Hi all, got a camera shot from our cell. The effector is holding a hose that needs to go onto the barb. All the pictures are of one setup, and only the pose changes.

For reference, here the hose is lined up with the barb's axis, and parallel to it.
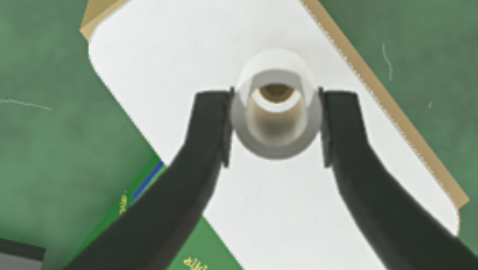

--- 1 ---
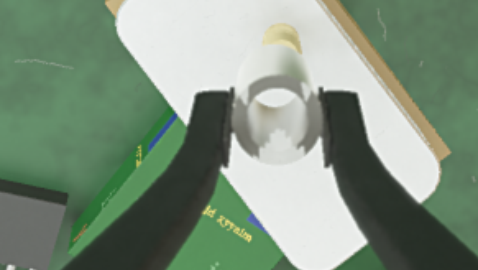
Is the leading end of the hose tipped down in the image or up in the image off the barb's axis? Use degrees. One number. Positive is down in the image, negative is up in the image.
0.0
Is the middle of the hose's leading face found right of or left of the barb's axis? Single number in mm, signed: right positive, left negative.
-1
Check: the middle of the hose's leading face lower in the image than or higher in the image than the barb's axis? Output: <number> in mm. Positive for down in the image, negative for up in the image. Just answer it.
0
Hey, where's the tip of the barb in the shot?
(281, 56)
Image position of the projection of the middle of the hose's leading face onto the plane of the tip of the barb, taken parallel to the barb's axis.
(274, 56)
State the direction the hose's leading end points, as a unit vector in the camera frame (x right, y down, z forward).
[-0.02, -0.02, 1.00]
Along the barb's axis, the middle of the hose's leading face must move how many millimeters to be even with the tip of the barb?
Unclear from nearly end-on: roughly 14 to 32 mm. A look from the side would settle it.

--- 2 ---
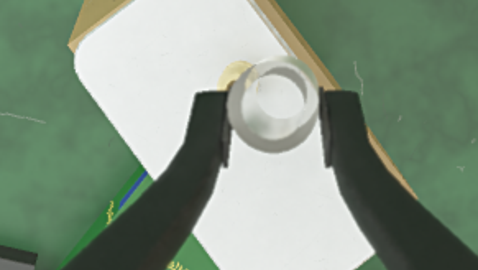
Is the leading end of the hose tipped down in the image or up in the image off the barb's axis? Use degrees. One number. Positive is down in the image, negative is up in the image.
+2.9
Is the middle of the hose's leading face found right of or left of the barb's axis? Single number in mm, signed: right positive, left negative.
+9
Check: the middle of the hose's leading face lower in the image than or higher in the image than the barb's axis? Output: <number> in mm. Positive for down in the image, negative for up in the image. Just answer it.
-2
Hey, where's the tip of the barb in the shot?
(236, 90)
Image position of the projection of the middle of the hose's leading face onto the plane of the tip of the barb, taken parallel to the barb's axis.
(281, 77)
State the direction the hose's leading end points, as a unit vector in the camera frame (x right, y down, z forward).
[0.05, 0.12, 0.99]
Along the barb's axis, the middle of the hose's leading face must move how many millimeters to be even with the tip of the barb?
Unclear from nearly end-on: roughly 13 to 31 mm. A look from the side would settle it.

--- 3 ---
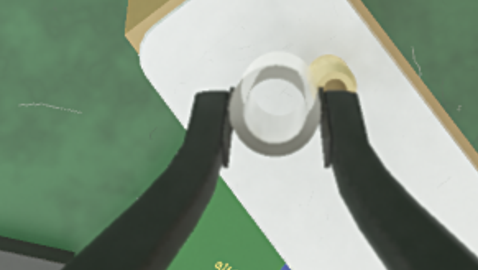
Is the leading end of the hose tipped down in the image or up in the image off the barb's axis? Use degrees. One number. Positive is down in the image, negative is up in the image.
+2.2
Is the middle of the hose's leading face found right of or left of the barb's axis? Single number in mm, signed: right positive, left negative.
-10
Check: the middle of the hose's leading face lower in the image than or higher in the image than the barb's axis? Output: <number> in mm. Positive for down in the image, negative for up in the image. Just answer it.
0
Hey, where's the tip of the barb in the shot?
(335, 90)
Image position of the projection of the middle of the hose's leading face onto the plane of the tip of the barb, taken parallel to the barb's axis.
(278, 88)
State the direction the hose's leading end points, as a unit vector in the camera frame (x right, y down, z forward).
[0.02, 0.08, 1.00]
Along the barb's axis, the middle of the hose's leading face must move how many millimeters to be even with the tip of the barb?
Unclear from nearly end-on: roughly 0 to 8 mm. A look from the side would settle it.

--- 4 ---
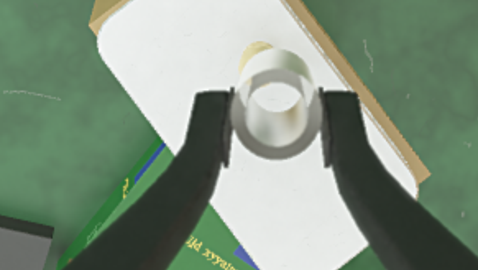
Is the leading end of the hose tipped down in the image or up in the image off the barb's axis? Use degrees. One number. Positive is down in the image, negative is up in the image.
0.0
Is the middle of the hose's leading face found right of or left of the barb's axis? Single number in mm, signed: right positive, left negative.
+4
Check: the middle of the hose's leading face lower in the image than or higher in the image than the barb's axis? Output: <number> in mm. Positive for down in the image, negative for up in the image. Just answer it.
-1
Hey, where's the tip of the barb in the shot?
(258, 70)
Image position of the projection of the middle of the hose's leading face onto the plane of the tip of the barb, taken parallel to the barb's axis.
(276, 65)
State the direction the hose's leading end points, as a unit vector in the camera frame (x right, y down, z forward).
[0.00, 0.04, 1.00]
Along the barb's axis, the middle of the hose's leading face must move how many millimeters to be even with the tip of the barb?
Unclear from nearly end-on: roughly 17 to 36 mm. A look from the side would settle it.

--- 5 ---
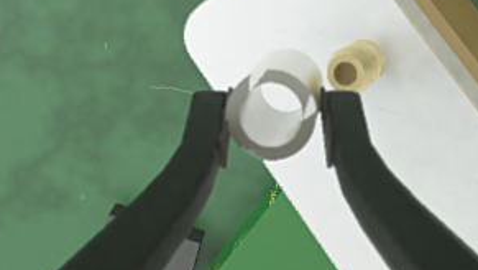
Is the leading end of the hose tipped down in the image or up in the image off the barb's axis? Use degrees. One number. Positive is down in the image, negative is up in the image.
-0.5
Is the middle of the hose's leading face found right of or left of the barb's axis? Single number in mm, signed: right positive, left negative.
-10
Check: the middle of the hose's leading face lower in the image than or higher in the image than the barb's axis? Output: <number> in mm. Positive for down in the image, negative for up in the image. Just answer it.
+2
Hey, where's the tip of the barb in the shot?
(345, 73)
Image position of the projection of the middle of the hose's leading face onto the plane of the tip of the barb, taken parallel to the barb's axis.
(288, 84)
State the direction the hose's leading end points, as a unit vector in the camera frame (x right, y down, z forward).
[0.09, 0.04, 1.00]
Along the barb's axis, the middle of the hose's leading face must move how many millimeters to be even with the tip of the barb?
Unclear from nearly end-on: roughly 0 to 8 mm. A look from the side would settle it.

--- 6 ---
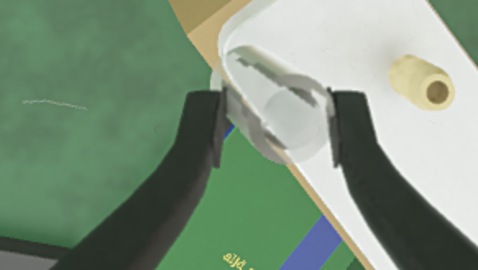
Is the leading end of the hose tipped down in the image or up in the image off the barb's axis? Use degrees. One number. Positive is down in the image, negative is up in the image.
-1.8
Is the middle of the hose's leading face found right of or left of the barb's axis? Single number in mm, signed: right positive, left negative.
-33
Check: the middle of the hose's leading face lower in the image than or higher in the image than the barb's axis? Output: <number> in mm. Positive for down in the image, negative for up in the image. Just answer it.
-3
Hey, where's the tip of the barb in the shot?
(437, 92)
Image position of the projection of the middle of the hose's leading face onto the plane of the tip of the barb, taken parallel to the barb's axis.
(246, 81)
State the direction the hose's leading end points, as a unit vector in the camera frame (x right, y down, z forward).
[-0.27, -0.01, 0.96]
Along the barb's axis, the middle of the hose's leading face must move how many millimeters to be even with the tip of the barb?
1 mm

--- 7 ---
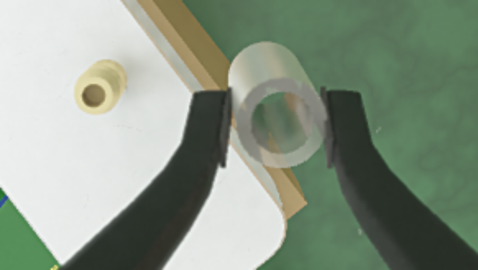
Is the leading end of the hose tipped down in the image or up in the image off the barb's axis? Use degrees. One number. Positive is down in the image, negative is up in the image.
-5.2
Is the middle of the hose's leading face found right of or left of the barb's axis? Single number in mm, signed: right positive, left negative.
+29
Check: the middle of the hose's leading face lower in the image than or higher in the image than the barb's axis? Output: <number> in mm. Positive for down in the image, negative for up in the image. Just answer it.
-3
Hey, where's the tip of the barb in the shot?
(93, 95)
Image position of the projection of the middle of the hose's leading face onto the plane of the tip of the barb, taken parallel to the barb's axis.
(263, 74)
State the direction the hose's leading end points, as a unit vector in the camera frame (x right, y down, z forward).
[-0.10, -0.05, 0.99]
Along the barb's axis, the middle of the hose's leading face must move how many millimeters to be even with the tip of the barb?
Unclear from nearly end-on: roughly 0 to 13 mm. A look from the side would settle it.
